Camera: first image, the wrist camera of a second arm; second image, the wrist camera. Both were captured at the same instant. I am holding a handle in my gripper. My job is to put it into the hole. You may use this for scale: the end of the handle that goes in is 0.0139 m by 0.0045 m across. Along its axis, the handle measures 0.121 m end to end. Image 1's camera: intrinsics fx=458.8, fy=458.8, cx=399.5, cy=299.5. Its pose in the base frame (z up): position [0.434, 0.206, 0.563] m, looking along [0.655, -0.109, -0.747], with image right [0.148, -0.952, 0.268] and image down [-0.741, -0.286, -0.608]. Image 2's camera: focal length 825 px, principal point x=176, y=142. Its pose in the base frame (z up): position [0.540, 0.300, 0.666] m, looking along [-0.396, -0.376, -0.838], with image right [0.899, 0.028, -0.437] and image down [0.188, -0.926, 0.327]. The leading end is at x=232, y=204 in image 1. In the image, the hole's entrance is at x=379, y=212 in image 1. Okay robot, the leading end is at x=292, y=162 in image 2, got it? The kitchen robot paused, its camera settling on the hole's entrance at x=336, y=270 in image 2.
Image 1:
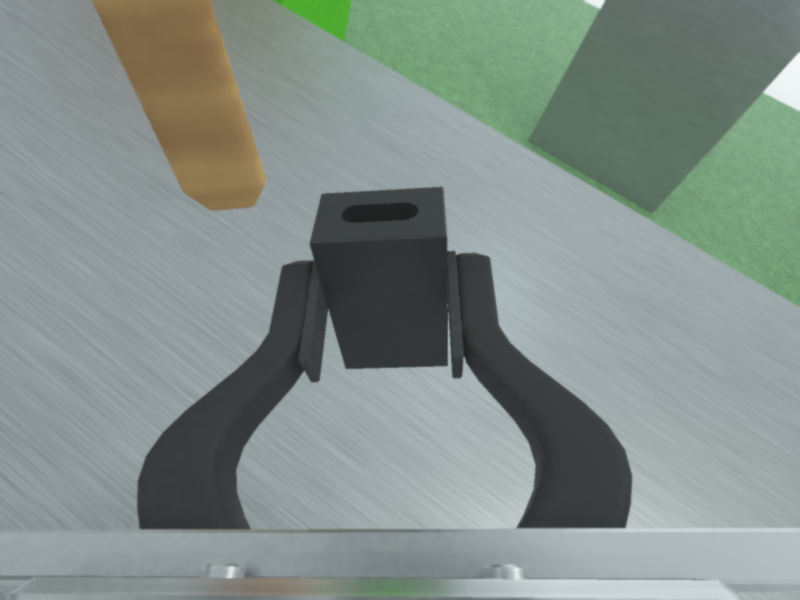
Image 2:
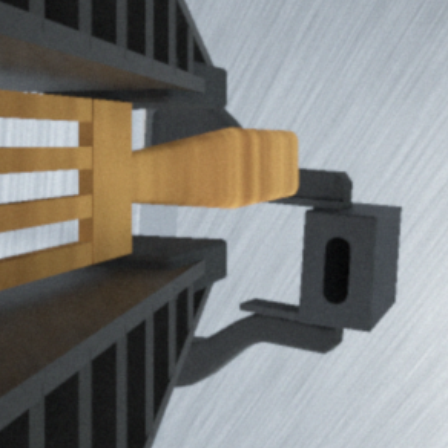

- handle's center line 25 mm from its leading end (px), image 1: x=169, y=45
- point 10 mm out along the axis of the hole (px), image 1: x=373, y=166
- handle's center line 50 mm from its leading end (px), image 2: x=214, y=169
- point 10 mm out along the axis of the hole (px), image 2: x=327, y=276
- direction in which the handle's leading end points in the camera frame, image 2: [0.38, 0.00, 0.92]
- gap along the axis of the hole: 10 mm
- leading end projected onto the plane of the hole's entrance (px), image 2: x=303, y=162
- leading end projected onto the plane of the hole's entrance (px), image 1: x=250, y=248

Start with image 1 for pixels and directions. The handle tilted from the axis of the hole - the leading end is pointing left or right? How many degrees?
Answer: left, 1 degree

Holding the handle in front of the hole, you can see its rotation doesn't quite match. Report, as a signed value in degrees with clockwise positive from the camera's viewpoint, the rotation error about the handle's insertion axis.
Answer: -3 degrees

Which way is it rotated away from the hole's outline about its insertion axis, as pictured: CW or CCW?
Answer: CCW

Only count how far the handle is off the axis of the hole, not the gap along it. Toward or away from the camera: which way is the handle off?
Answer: Toward the camera

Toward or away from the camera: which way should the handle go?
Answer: Away from the camera

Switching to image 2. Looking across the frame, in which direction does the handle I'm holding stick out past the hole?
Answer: To the left.

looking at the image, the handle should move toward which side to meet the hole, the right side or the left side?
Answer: the right side
